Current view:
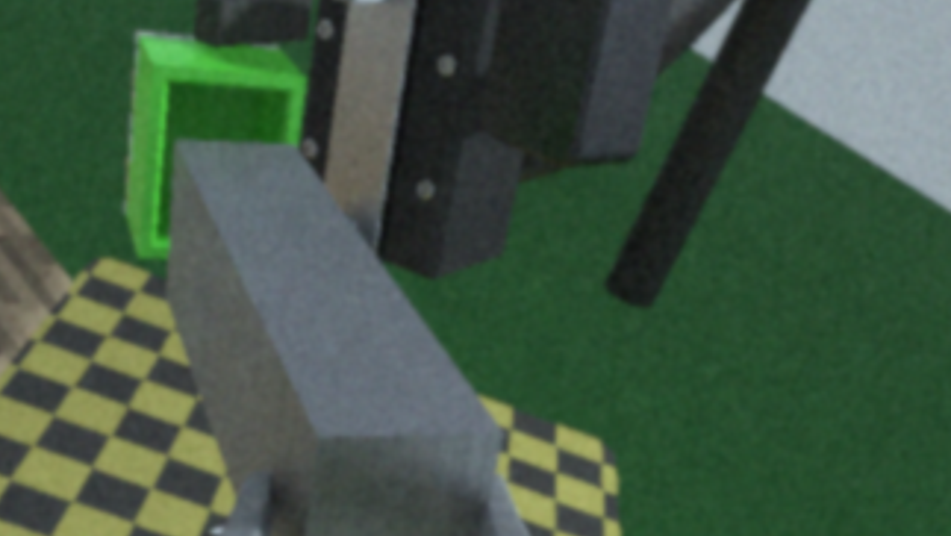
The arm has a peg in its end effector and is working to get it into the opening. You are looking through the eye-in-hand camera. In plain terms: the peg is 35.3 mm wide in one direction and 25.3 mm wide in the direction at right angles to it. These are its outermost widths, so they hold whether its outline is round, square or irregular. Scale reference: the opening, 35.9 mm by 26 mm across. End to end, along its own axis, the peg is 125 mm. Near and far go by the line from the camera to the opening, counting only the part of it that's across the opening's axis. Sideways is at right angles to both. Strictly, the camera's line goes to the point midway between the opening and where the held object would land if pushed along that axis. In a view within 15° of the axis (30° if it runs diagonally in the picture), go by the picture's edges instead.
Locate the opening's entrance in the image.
(220, 169)
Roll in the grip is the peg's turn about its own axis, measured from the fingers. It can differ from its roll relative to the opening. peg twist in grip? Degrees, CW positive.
+7°
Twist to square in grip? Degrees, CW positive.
-7°
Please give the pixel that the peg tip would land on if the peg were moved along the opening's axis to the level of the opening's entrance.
(219, 201)
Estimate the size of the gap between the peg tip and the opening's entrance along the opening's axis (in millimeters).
14 mm
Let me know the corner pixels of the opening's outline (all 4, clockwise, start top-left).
(168, 82), (288, 93), (269, 249), (155, 243)
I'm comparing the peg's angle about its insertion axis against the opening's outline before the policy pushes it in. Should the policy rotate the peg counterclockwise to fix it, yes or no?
No.
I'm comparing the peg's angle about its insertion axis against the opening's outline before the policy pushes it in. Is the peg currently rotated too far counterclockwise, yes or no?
Yes.
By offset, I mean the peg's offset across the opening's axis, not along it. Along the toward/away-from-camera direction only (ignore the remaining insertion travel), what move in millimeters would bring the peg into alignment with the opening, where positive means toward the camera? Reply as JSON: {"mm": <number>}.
{"mm": 6}
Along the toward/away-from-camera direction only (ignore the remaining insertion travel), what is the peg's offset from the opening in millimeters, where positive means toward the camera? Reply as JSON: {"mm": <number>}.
{"mm": -6}
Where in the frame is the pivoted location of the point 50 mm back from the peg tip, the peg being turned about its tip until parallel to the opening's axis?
(273, 314)
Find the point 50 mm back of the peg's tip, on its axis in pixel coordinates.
(278, 319)
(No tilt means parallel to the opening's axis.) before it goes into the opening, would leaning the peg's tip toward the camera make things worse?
yes
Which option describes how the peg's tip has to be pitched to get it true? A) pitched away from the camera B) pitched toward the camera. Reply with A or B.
A
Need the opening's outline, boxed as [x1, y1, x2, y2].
[155, 82, 288, 249]
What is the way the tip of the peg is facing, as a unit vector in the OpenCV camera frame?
[-0.27, -0.49, 0.83]
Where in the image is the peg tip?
(229, 222)
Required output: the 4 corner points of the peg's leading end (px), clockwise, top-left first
(174, 139), (294, 145), (279, 299), (166, 298)
